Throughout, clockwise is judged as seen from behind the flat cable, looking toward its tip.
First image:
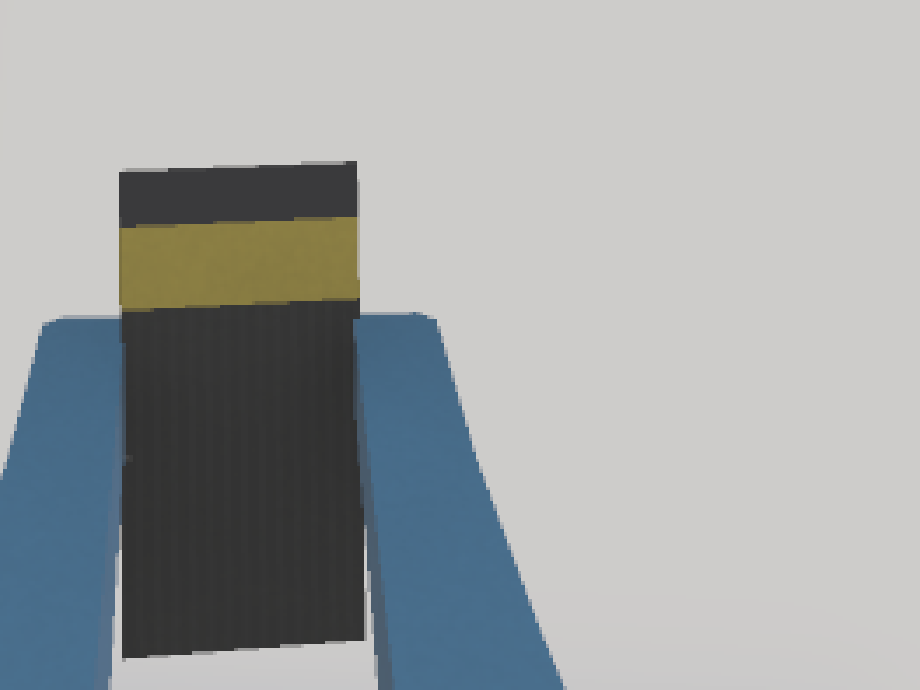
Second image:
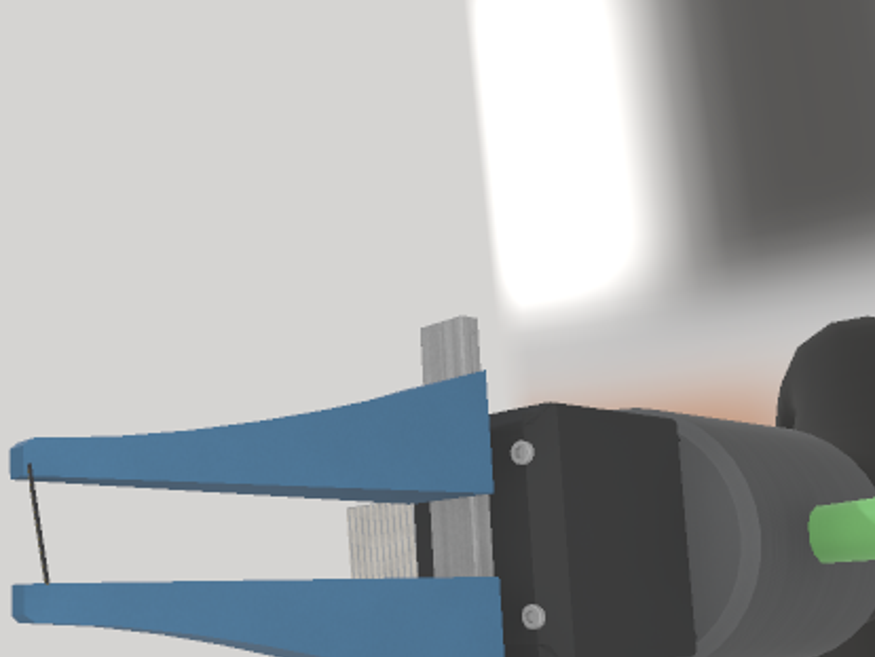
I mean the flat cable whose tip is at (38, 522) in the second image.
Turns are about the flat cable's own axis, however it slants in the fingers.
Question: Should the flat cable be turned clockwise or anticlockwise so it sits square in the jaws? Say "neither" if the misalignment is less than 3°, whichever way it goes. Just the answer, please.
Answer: Anticlockwise
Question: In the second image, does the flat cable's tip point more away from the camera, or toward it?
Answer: Toward
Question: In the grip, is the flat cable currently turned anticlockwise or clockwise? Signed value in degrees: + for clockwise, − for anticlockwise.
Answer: 8
